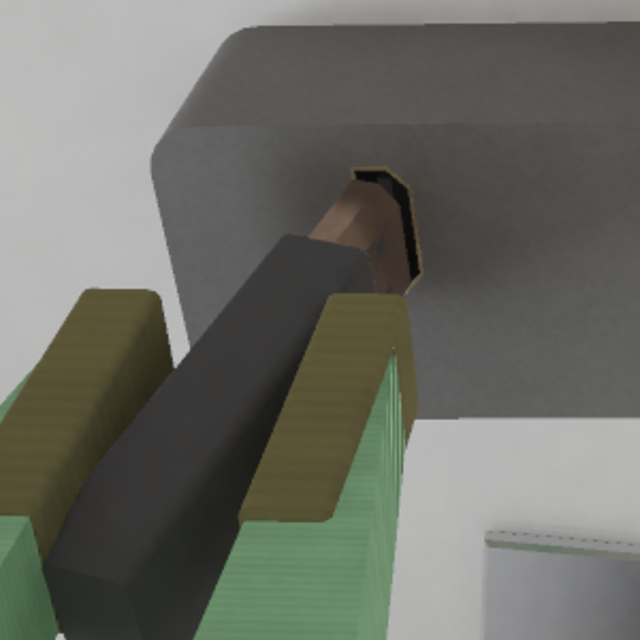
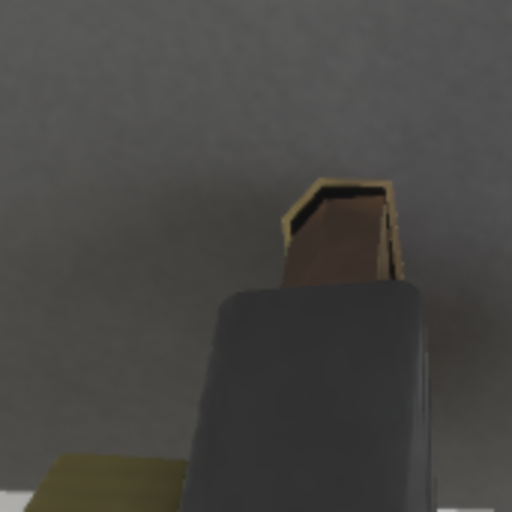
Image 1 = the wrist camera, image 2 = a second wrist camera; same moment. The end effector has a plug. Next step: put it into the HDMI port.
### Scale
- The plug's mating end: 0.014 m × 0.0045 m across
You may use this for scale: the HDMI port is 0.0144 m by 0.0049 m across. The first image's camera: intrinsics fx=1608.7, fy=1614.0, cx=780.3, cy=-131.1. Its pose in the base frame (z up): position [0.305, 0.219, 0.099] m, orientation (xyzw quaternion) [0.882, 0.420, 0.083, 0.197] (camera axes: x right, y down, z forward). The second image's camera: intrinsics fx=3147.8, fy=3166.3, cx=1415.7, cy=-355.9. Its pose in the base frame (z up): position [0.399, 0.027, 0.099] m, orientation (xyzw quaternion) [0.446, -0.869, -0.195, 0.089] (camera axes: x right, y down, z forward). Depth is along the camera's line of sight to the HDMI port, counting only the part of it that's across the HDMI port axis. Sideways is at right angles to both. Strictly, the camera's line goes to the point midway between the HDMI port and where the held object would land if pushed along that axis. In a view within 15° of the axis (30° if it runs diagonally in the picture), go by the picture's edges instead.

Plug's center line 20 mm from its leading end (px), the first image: (273, 393)
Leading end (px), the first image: (385, 238)

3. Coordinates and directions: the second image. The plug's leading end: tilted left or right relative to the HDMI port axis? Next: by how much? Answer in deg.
11° left

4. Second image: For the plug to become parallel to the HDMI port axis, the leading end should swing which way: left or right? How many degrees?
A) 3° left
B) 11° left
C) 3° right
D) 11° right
D
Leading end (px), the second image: (344, 322)
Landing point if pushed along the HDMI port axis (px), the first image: (388, 231)
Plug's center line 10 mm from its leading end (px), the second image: (329, 442)
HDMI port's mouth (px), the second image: (350, 307)
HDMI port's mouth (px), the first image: (389, 231)
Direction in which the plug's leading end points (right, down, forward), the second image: [-0.24, -0.35, 0.91]
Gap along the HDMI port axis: 1.2 mm

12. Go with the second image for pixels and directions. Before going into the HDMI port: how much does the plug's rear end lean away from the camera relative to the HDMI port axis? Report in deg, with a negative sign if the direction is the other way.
-11

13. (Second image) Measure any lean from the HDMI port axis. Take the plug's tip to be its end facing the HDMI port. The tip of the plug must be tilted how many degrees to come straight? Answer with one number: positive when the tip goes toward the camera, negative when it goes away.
+11°
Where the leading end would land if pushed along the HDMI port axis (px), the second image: (352, 308)

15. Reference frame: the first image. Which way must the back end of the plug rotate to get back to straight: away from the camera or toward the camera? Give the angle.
Toward the camera, 10°

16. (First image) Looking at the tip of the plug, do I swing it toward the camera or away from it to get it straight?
Away
